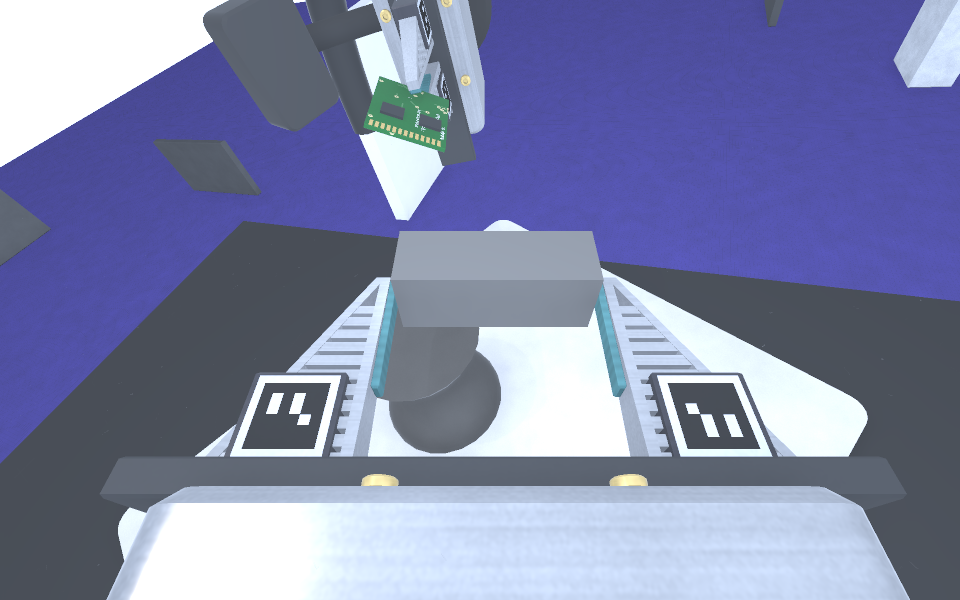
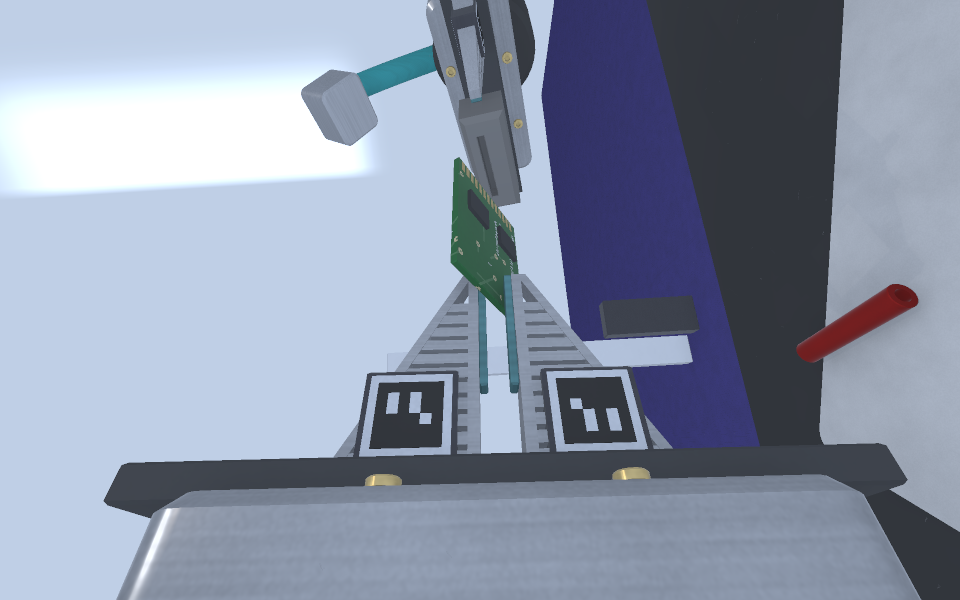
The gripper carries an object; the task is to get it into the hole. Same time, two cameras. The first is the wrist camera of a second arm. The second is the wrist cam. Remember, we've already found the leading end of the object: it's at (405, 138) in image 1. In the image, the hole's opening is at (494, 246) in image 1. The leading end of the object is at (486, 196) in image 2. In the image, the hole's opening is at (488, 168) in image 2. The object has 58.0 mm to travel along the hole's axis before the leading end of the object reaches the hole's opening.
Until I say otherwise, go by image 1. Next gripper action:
Turn the object 20° clockwise, as seen from its tail end. Shift the object 0.0292 m right and 0.0093 m closer to the camera. Then push it straight in.
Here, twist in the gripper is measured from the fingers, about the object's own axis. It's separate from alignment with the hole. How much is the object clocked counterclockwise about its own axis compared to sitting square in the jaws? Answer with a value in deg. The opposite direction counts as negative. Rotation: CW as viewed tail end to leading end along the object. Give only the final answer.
32
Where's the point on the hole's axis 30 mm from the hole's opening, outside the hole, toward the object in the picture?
(493, 175)
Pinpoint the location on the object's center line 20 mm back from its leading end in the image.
(410, 110)
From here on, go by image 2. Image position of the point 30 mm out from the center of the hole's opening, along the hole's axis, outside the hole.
(490, 214)
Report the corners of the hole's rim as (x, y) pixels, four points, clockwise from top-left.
(476, 137), (483, 135), (498, 195), (492, 196)
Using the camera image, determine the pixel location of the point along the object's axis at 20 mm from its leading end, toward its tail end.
(488, 245)
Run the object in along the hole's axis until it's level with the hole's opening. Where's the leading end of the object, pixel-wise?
(482, 96)
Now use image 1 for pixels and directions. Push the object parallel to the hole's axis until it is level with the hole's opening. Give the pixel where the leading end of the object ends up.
(378, 258)
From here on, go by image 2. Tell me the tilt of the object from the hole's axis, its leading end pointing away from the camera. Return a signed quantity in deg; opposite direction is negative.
1
